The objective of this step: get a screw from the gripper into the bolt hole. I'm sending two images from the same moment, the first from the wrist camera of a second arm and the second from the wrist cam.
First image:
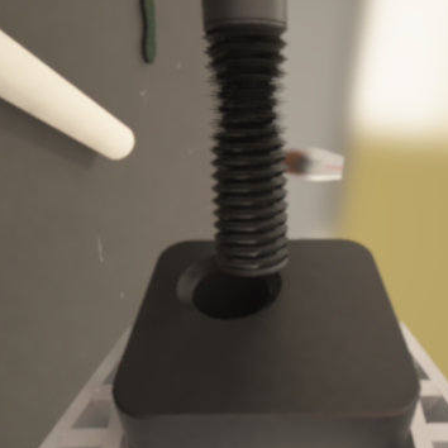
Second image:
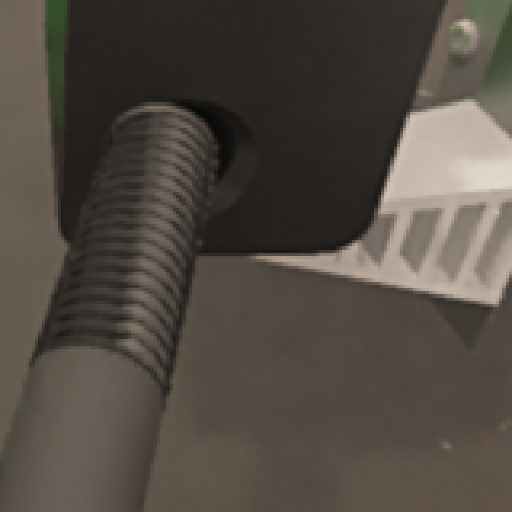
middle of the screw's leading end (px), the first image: [252, 263]
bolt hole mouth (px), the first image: [230, 282]
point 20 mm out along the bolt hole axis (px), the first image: [222, 166]
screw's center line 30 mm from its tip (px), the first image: [246, 65]
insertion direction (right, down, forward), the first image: [0.00, 0.85, 0.53]
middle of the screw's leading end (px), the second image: [161, 149]
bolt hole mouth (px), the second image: [179, 166]
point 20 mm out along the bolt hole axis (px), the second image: [205, 294]
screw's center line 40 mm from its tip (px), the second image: [80, 446]
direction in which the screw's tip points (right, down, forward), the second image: [0.24, -0.71, 0.66]
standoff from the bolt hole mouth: 0.20 cm
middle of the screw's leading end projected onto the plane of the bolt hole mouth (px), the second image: [159, 138]
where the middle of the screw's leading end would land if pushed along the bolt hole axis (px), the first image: [252, 272]
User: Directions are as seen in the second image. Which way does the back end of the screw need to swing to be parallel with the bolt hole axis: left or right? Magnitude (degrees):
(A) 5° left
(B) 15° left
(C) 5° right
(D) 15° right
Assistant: D
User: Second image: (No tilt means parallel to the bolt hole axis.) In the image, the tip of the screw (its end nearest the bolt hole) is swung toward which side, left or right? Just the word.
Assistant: right
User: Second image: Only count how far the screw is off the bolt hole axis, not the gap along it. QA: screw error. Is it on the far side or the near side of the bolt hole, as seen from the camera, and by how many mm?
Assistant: Near side, 4.1 mm
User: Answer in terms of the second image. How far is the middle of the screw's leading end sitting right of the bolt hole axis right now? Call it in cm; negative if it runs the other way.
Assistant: -0.15
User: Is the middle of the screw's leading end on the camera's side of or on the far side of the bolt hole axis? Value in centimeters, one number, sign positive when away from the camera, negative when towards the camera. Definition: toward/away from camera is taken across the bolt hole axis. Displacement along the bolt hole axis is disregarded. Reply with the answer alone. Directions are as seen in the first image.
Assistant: +0.23
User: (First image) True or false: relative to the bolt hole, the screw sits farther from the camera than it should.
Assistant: True
